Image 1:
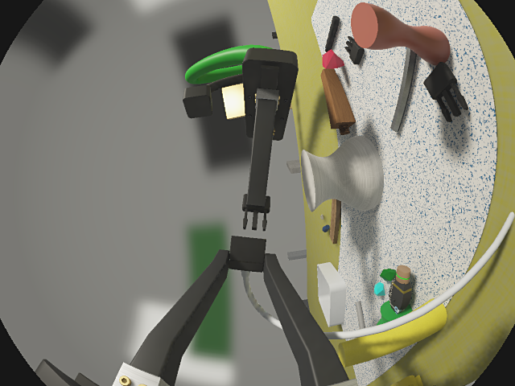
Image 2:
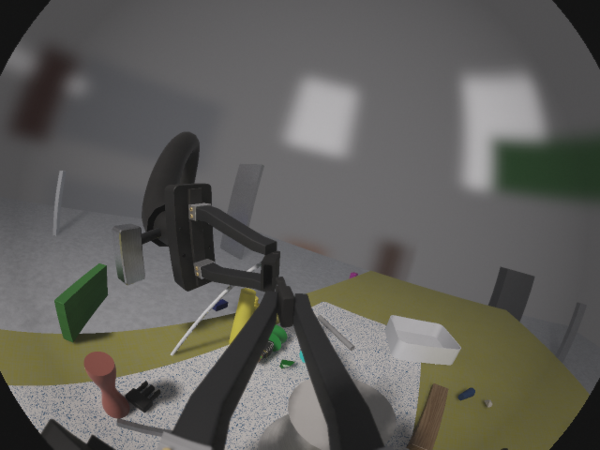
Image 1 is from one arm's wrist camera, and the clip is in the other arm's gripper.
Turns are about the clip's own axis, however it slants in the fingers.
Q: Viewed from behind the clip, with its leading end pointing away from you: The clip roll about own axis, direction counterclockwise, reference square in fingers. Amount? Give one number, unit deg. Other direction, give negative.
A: 0.9
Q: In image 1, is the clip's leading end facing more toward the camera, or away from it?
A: Toward
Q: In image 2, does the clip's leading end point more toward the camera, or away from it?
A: Away
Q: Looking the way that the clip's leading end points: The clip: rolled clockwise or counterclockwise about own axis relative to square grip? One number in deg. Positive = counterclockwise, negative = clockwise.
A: 0.9
